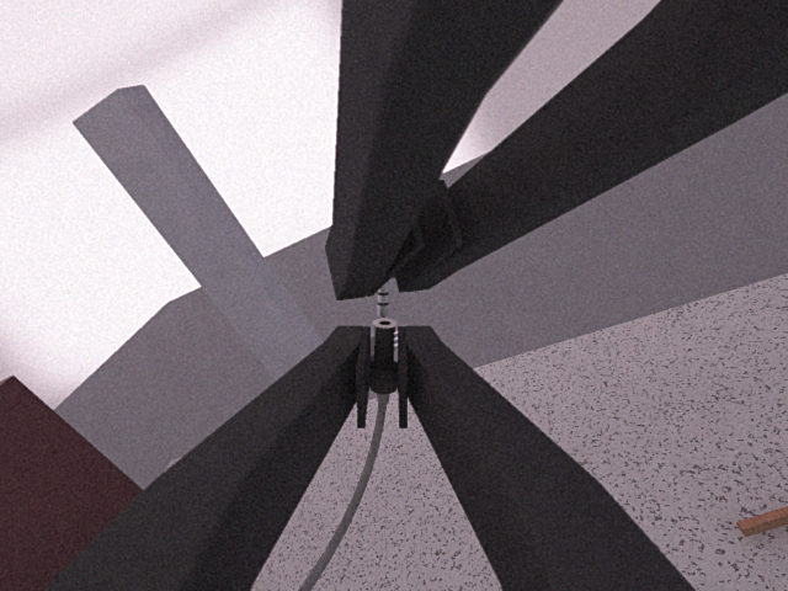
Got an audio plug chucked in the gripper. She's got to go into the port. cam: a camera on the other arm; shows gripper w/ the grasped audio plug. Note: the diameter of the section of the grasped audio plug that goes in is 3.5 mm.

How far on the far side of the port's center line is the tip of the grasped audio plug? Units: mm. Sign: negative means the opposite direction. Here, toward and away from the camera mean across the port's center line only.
1
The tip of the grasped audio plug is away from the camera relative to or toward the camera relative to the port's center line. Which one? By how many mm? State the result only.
Away, 1 mm
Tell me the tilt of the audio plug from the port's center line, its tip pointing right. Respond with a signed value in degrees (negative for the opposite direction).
0.3
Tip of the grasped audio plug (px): (382, 316)
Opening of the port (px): (385, 323)
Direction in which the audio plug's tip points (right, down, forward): [-0.02, 0.95, 0.32]
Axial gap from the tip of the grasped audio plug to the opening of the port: 2 mm
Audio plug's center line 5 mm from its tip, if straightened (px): (382, 301)
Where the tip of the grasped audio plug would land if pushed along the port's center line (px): (382, 322)
